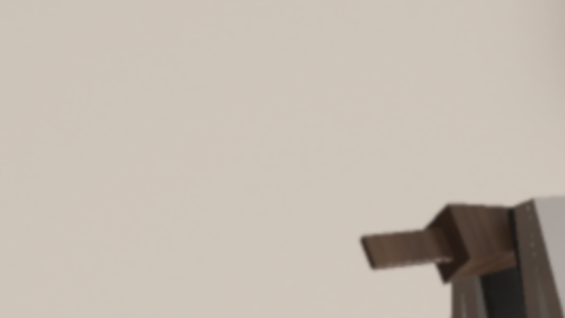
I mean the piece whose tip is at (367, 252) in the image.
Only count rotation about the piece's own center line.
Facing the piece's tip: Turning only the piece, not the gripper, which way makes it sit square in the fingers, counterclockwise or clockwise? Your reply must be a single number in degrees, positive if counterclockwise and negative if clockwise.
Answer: -17

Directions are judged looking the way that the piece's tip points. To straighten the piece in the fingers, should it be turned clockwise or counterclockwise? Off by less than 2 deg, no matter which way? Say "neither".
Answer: Counterclockwise

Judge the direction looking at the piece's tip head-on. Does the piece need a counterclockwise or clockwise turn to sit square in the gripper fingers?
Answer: Clockwise

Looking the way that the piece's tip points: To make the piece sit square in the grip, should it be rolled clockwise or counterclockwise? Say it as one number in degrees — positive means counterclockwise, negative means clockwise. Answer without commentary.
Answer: 17
